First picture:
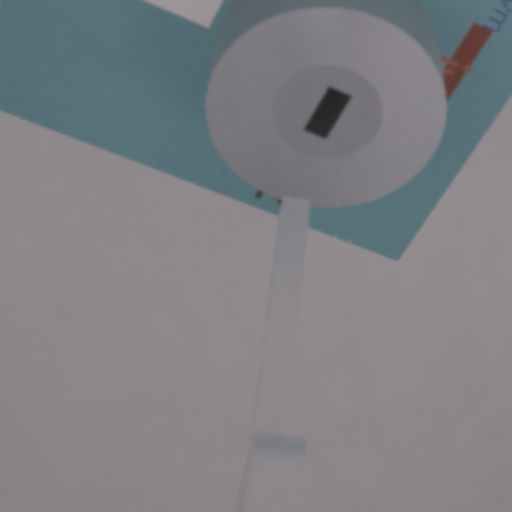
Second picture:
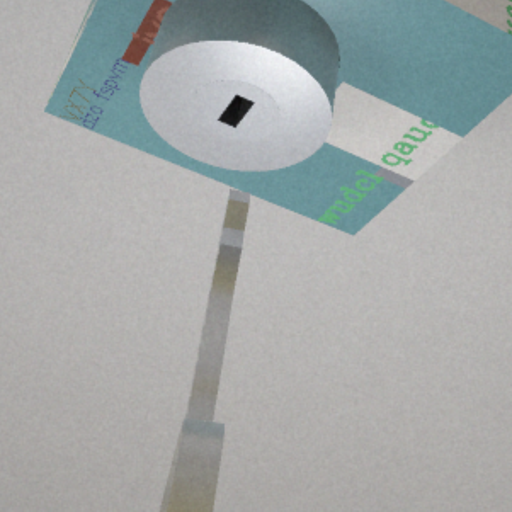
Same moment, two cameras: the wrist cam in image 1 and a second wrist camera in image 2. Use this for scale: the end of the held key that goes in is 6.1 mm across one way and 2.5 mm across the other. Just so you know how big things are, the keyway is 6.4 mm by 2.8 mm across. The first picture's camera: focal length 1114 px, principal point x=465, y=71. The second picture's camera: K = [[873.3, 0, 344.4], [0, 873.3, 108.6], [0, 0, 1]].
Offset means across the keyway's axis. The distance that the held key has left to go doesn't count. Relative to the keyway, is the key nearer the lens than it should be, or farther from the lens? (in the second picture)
Nearer
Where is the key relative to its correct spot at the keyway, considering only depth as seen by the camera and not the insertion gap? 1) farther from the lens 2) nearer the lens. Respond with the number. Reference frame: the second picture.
2
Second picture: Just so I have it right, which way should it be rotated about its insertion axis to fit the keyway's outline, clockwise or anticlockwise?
Clockwise
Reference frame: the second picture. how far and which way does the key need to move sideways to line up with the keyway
3 mm left
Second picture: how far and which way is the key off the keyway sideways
3 mm right
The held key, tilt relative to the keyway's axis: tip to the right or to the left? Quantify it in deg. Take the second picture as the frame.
left, 1°
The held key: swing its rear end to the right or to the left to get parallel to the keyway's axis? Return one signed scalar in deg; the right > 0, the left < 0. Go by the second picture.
-1
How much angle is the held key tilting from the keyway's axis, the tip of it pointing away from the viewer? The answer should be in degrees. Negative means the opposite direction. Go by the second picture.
+5
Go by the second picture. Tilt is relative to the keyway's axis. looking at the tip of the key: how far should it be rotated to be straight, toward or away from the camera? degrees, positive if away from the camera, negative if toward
-5°
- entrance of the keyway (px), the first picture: x=327, y=112
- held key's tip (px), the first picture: x=294, y=204
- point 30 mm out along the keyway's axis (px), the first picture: x=320, y=301
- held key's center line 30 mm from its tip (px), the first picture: x=264, y=470
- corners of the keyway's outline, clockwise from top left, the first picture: x=329, y=85, x=352, y=95, x=326, y=139, x=302, y=129
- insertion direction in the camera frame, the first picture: [-0.09, -0.51, 0.85]
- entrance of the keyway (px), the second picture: x=235, y=111
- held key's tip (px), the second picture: x=239, y=195
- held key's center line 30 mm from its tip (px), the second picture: x=197, y=428
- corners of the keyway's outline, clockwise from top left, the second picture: x=236, y=93, x=255, y=102, x=235, y=127, x=217, y=120
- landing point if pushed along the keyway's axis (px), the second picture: x=257, y=107
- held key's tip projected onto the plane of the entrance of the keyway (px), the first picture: x=300, y=122
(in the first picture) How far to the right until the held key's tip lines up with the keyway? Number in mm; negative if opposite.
+3
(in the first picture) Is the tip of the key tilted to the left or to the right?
The tip is tilted to the right.
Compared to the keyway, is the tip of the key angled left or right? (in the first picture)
Right.
